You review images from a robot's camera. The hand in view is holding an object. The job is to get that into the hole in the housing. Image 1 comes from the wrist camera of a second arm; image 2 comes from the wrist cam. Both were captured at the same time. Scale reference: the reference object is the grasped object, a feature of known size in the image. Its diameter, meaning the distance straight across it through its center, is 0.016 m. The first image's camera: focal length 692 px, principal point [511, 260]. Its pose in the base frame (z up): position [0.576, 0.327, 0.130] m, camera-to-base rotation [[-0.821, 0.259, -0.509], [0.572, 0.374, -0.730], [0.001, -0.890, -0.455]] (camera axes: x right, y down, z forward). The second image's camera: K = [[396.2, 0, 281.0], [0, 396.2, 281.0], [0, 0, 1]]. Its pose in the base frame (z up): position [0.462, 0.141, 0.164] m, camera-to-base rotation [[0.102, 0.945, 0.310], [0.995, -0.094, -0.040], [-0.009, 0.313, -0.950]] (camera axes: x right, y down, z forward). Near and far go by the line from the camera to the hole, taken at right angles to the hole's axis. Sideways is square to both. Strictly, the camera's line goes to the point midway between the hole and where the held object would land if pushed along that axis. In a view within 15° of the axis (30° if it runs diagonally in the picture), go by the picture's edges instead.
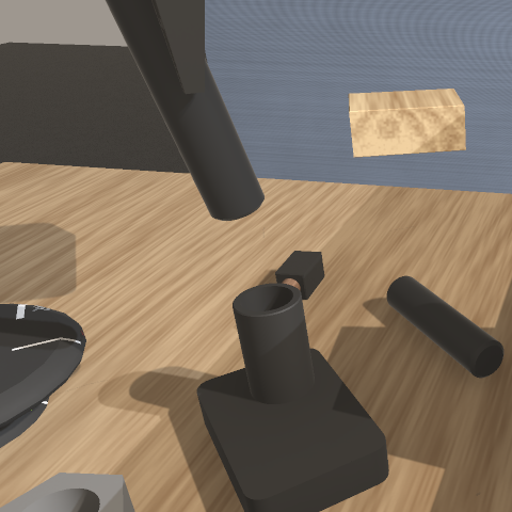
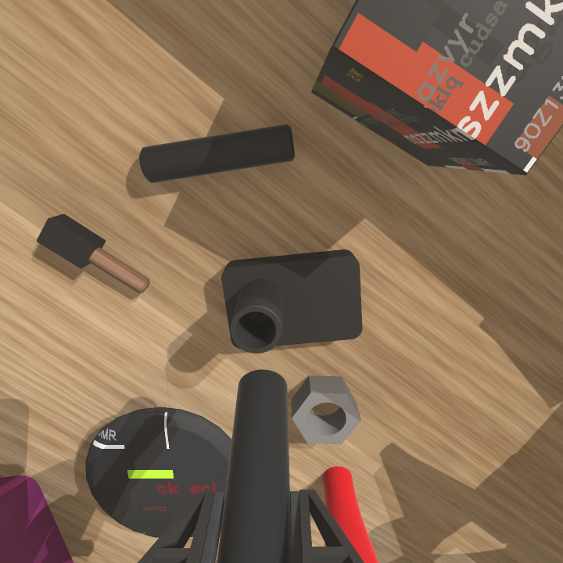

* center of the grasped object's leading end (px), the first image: [239, 209]
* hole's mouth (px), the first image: [267, 298]
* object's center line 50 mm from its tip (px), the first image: [162, 41]
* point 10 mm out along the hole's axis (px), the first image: [262, 271]
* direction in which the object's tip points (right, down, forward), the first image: [0.18, 0.82, 0.55]
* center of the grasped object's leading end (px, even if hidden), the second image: [262, 384]
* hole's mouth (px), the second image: [255, 330]
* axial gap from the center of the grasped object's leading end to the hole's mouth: 34 mm
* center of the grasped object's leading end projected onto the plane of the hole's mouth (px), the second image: [267, 338]
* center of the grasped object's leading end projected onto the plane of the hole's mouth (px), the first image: [258, 307]
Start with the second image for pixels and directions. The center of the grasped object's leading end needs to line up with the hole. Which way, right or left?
left
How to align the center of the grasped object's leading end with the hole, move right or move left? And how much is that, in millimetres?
left, 5 mm
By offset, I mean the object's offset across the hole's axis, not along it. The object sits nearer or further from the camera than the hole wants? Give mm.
Further, 3 mm.
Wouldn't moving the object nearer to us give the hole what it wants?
Yes
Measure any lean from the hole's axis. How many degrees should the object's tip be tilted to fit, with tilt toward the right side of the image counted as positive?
2°
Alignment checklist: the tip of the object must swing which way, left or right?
right
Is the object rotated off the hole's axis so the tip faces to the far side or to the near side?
near side
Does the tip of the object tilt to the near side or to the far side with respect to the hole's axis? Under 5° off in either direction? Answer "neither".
near side
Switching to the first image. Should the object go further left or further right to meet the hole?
right
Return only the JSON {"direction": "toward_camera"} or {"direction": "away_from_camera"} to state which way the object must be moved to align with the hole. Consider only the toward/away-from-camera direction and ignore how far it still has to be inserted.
{"direction": "away_from_camera"}
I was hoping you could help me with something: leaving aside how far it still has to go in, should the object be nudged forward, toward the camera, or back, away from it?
back
